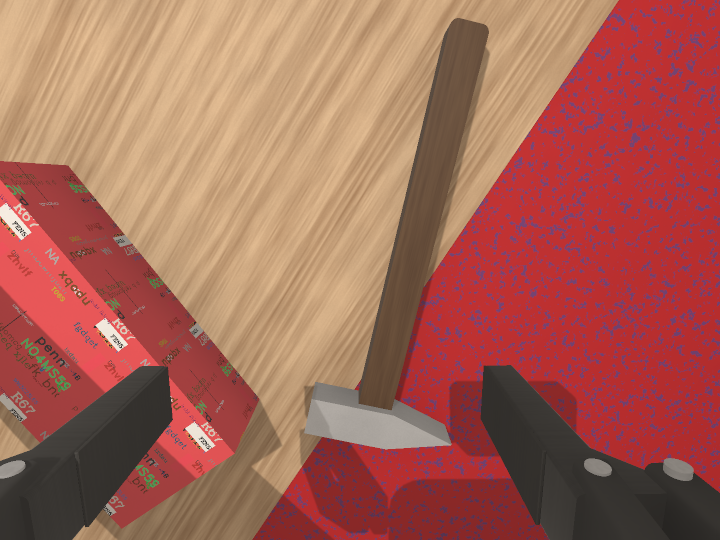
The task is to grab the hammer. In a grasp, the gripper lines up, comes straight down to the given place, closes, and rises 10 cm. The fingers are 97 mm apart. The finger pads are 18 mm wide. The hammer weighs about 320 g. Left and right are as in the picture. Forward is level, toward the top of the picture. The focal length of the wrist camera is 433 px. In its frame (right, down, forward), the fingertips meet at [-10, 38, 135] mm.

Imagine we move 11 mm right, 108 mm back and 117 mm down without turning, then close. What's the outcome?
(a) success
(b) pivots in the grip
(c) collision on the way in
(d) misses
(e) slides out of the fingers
d
